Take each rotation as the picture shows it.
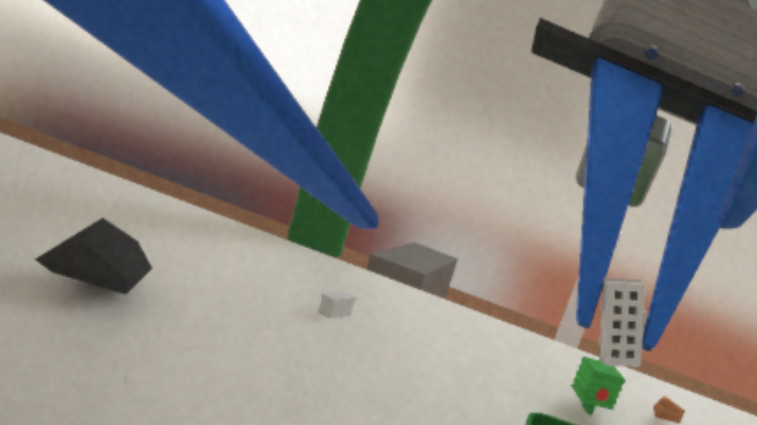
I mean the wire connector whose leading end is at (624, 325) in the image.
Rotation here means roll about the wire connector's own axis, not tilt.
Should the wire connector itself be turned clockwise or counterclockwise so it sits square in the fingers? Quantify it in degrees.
clockwise, 17.8°
